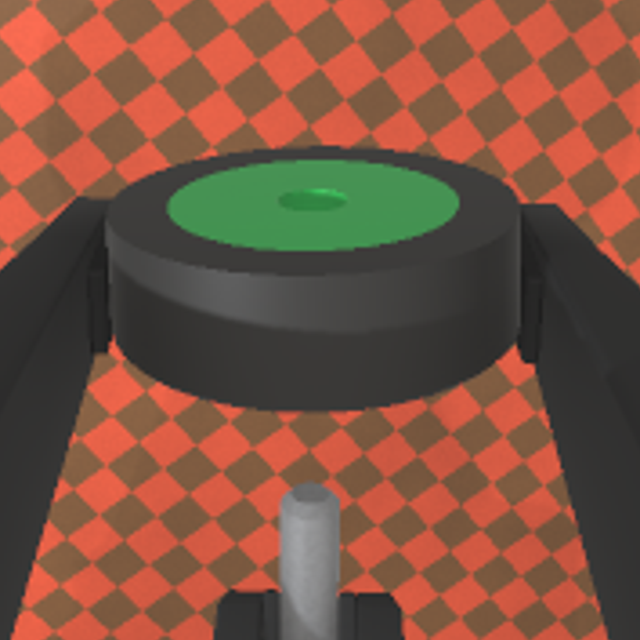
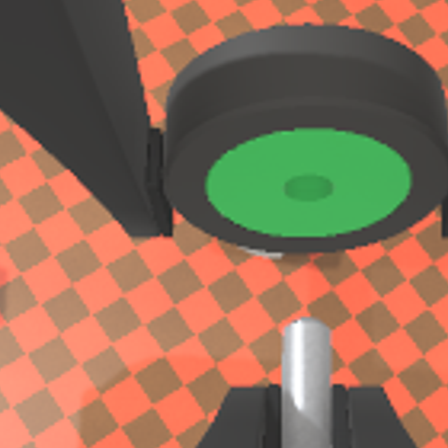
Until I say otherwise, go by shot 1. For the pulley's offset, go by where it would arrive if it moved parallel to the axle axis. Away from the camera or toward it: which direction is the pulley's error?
Toward the camera.
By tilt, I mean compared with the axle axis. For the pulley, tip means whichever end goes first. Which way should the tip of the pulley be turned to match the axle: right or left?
Left
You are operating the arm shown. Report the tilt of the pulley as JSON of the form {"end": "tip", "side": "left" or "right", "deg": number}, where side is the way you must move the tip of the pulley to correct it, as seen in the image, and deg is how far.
{"end": "tip", "side": "left", "deg": 2}
